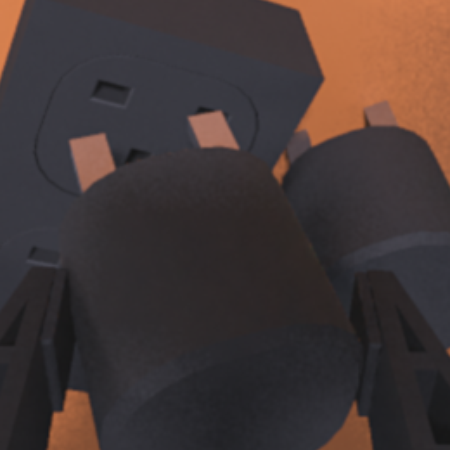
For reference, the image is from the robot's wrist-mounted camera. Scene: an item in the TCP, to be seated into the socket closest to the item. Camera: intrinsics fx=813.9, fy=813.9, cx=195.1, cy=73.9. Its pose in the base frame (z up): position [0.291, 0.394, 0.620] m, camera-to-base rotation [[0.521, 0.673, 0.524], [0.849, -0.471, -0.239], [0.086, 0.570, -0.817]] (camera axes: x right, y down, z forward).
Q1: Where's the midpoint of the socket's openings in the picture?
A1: (146, 141)
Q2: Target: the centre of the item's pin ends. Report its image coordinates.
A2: (147, 167)
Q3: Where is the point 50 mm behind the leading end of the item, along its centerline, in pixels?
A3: (231, 405)
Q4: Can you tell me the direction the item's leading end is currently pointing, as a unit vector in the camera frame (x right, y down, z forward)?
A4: [-0.29, -0.61, 0.74]
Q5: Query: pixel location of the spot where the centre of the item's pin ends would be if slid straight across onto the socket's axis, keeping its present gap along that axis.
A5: (150, 197)
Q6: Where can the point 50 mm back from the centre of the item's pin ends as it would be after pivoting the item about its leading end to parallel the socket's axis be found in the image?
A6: (161, 402)
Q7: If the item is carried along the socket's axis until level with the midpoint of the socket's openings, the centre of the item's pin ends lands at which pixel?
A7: (144, 112)
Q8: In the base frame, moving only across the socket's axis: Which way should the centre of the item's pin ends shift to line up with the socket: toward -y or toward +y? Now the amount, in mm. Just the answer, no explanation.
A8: -y, 3.9 mm
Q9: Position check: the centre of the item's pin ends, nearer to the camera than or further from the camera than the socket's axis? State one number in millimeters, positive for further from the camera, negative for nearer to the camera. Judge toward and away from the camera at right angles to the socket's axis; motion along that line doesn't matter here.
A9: -7.8
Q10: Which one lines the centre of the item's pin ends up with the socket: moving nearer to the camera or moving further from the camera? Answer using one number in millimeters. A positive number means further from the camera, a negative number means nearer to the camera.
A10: 7.8
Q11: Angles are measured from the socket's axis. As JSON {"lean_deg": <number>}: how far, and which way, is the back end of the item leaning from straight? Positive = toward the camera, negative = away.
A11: {"lean_deg": -5}
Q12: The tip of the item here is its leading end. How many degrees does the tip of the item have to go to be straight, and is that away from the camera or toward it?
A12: 5°, away from the camera
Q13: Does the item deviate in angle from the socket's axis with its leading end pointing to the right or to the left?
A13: left
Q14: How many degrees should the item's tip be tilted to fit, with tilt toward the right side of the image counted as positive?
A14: 12°
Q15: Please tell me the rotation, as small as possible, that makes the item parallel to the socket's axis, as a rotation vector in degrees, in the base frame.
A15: [8, -10, 0]
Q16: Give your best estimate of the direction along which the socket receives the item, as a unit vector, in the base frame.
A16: [0.00, 0.00, -1.00]
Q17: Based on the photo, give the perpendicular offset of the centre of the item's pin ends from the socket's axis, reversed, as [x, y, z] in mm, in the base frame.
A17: [6.8, -3.9, 0.0]
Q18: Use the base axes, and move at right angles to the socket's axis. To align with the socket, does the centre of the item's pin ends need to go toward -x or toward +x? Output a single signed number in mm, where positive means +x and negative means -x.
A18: 6.8
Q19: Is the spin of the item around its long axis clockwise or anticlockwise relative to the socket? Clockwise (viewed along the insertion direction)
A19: anticlockwise
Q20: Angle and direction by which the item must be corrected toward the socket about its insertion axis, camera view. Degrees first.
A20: 22° clockwise
